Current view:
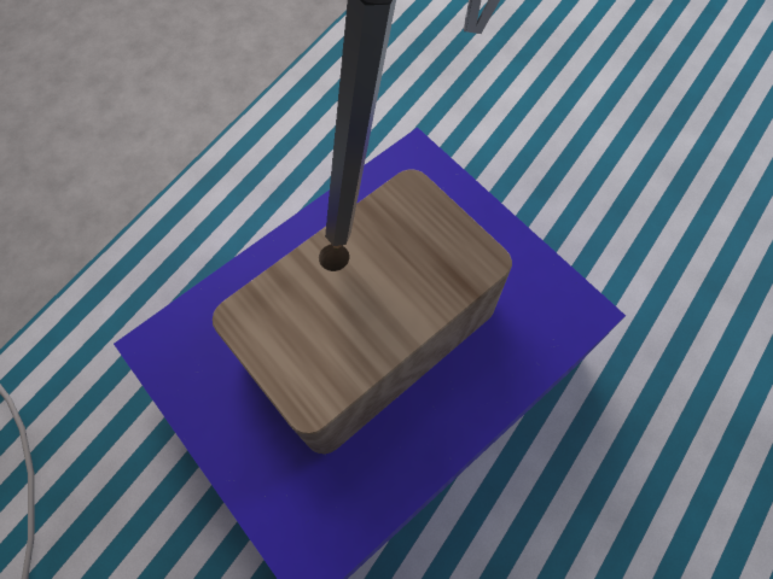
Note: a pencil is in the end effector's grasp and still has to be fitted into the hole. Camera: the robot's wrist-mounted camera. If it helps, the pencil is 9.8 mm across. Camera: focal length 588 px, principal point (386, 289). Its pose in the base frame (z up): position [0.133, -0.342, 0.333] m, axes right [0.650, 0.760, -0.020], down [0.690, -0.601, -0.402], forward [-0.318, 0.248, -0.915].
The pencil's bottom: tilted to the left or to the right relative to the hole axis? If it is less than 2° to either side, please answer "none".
left
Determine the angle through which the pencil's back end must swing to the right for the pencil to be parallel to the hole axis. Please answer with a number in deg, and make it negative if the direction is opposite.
-7.6
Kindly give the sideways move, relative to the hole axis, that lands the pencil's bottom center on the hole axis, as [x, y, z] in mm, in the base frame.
[-1.2, -1.2, 0.0]
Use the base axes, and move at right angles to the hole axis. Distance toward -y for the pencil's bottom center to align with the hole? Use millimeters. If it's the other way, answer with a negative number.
1
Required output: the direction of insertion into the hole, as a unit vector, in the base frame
[0.00, 0.00, -1.00]
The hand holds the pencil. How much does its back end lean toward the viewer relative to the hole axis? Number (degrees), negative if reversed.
7.0
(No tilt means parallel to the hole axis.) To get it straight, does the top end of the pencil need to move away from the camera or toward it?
Away
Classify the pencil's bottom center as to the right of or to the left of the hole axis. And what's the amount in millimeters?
right, 2 mm
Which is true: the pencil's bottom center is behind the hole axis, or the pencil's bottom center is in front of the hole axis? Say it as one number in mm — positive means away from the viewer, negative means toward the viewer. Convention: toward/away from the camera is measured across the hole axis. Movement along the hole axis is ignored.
-1
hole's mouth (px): (334, 257)
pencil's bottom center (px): (336, 248)
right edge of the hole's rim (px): (349, 254)
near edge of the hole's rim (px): (337, 271)
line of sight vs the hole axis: 27.6°
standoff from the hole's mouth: 8 mm
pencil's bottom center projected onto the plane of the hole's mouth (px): (338, 257)
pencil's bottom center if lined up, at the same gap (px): (331, 247)
